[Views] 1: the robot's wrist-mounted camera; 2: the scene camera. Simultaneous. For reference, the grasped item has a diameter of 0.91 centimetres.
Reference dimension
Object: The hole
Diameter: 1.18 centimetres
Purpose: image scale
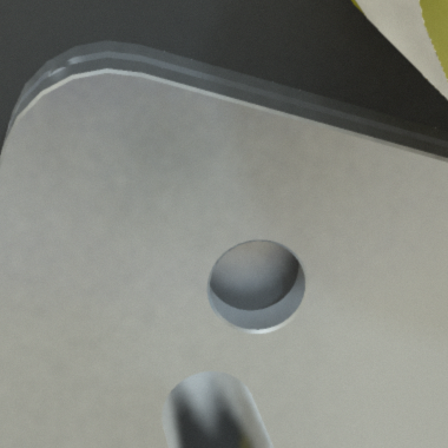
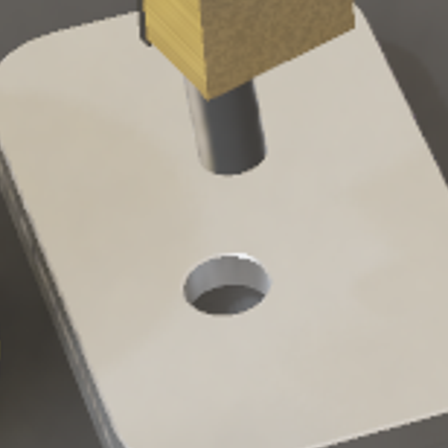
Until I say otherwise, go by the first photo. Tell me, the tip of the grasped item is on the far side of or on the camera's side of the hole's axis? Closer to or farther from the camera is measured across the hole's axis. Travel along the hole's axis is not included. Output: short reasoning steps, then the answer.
The first photo: tip at (208,414), hole at (258,287)
The second photo: tip at (233,153), hole at (226,284)
Let g be the gap along the axis, d the offset away from the first photo's camera, and s the offset to the right in the first photo
s ≈ -8.1 mm
In the first photo it looks 10.4 mm out along the axis: 0.42 g + 0.9 d + 0.06 s = 10.4
In the second photo it looks 17.1 mm out along the axis: 0.72 g + 0.45 d + 0.53 s = 17.1
Solving: g = 31.3 mm, d = -2.5 mm
=> camera's side

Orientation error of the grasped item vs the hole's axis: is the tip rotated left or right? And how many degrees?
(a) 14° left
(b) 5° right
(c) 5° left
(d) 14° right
c

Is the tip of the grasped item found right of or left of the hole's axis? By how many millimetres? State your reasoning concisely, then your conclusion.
Tip at (208,414), hole at (258,287)
Gap along the axis ≈ 31.7 mm
Pushed straight in, it lands at (187,280)
Its miss has a component of 67.1 px left
Scale that way ≈ 8.24 px/mm
Offset = 67.1 / 8.24 = 8.1 mm
=> 8.1 mm left
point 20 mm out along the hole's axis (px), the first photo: (280,364)
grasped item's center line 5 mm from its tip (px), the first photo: (217,440)
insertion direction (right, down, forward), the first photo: [-0.04, -0.29, 0.96]
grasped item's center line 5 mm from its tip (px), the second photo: (227,124)
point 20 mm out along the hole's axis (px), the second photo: (212,179)
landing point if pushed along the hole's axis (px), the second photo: (254,321)

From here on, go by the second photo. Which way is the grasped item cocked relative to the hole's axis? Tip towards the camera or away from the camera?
towards

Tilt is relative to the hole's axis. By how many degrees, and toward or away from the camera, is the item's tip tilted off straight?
4 degrees, toward the camera.
